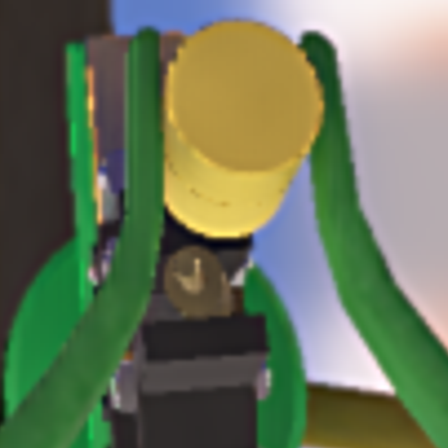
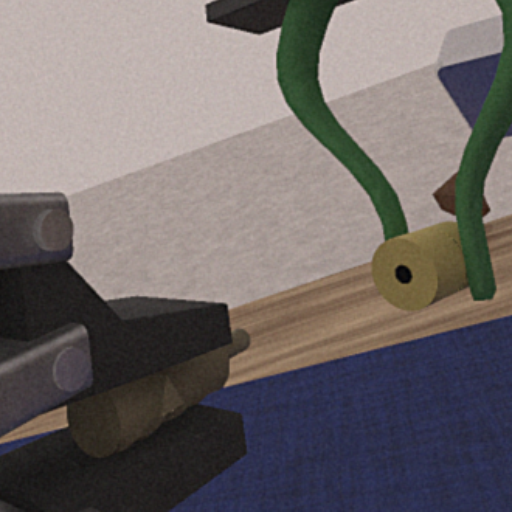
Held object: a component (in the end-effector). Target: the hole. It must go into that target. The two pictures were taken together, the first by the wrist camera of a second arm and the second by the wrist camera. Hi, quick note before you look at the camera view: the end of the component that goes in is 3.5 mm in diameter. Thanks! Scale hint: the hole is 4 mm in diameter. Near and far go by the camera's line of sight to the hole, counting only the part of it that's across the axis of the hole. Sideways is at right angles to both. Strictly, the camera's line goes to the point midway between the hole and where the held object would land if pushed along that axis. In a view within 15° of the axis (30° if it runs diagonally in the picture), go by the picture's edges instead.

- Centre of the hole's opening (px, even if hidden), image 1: [220, 164]
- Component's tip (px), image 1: [185, 264]
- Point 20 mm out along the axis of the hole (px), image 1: [205, 209]
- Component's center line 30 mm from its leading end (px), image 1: [206, 299]
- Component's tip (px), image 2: [241, 338]
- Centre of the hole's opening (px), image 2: [403, 274]
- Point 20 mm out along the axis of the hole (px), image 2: [351, 295]
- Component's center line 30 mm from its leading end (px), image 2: [131, 399]
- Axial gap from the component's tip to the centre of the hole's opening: 52.7 mm
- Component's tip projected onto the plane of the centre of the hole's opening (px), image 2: [402, 274]
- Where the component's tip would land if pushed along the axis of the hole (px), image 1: [218, 164]
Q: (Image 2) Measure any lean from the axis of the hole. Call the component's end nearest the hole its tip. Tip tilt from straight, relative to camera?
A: 10.2° away from the camera.
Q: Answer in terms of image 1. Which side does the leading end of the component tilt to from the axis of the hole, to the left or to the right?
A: Left
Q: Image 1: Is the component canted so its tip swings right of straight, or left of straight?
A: Left
